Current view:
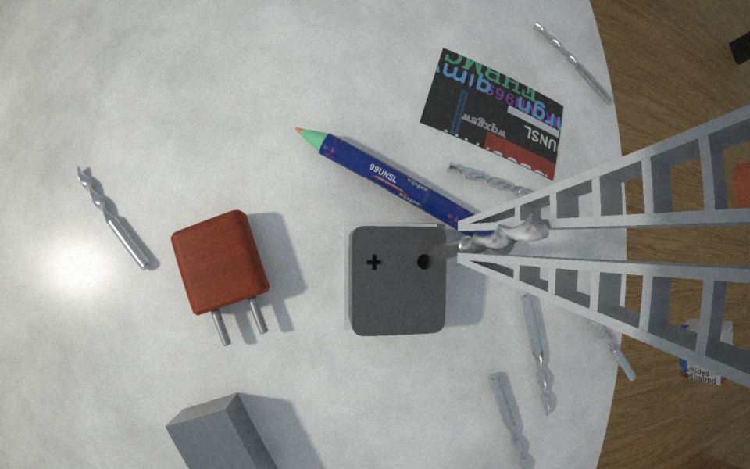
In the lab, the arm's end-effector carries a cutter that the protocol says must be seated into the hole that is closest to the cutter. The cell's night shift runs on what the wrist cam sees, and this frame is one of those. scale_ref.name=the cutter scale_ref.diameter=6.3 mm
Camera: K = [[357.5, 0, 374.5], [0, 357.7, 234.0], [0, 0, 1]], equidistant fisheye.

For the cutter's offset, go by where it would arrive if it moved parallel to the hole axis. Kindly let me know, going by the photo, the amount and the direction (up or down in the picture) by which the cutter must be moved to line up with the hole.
Down, 4.2 mm

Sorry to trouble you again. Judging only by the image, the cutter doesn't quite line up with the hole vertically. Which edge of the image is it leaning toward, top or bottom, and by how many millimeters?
Top, 4.2 mm

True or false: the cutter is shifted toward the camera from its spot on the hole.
False

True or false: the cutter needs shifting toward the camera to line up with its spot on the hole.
True

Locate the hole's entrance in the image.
x=424, y=261

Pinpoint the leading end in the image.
x=436, y=253

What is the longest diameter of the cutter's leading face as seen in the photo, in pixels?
12 px

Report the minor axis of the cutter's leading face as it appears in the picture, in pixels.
12 px

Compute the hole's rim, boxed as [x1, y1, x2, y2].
[417, 254, 432, 269]

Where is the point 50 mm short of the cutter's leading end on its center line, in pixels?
x=491, y=239

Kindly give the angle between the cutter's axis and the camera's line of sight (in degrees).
19°

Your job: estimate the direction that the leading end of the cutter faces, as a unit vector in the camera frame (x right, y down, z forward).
[-0.14, 0.13, 0.98]

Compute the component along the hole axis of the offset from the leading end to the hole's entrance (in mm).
7.2 mm

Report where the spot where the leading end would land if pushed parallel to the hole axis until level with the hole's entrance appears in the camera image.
x=431, y=253

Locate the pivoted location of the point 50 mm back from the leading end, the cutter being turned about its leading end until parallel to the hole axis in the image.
x=491, y=260
